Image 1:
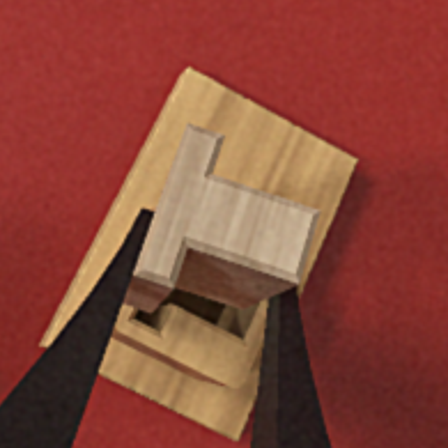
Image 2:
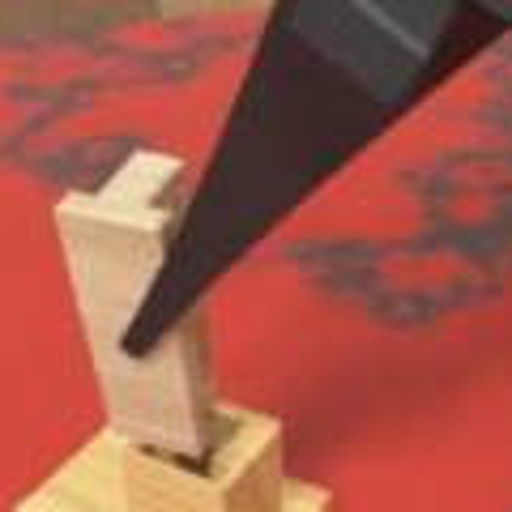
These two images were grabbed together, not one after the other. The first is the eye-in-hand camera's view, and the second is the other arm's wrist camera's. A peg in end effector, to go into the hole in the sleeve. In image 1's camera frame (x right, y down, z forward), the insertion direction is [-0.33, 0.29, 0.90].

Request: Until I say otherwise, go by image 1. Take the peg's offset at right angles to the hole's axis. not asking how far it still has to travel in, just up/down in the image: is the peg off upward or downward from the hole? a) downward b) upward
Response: b
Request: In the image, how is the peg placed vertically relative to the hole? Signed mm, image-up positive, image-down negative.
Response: +4 mm
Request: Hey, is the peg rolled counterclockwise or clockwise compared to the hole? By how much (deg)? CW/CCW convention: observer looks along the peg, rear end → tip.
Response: counterclockwise, 7°
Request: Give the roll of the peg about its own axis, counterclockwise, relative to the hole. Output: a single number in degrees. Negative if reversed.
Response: +7
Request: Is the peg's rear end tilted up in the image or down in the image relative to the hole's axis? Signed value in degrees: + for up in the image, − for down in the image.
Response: +3
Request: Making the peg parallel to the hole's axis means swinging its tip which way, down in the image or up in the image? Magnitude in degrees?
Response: up, 3°
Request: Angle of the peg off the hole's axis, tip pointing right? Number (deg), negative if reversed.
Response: +9
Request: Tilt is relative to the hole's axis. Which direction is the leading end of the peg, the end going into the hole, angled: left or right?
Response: right
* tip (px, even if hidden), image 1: (196, 265)
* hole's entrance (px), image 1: (208, 290)
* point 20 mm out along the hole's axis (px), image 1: (239, 287)
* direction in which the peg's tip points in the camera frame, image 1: [-0.19, 0.35, 0.92]
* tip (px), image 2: (178, 414)
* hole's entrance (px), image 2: (202, 437)
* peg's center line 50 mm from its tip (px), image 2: (138, 212)
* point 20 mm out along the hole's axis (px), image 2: (198, 360)
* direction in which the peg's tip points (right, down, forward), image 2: [0.05, 0.73, 0.68]
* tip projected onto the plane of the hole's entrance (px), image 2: (181, 450)
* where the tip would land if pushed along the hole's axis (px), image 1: (183, 267)
